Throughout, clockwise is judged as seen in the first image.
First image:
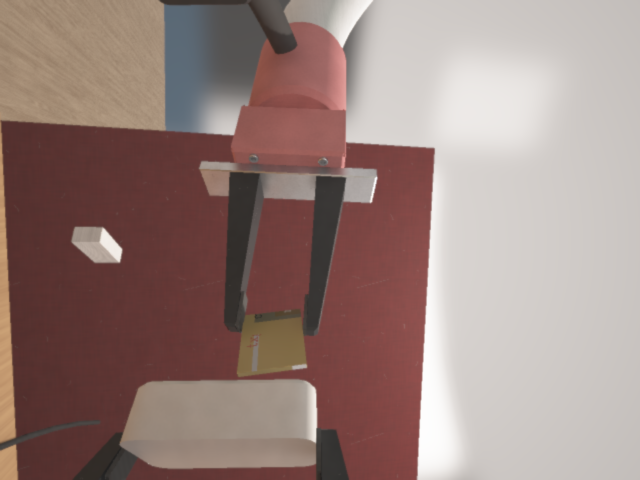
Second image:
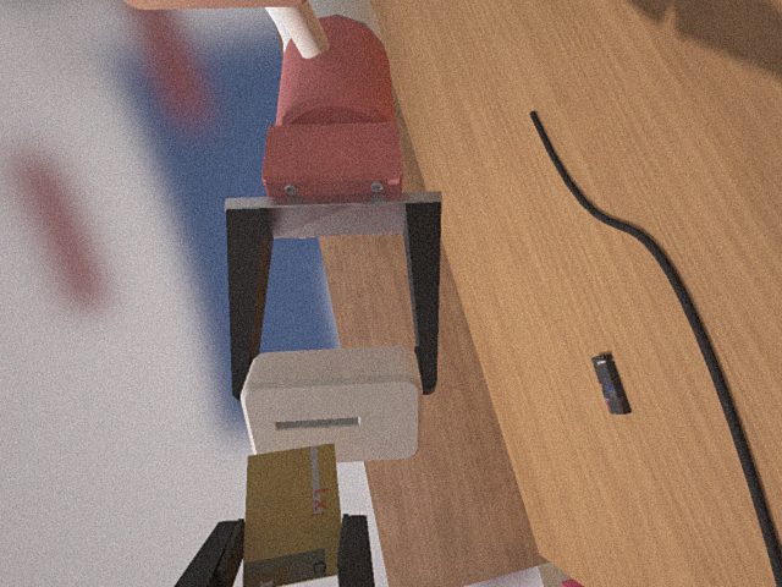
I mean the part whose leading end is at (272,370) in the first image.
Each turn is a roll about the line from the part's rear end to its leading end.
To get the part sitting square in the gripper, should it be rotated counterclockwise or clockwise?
Clockwise
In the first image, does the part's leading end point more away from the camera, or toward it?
Toward
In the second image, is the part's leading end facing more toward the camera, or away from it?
Away
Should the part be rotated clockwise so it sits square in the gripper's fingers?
Yes
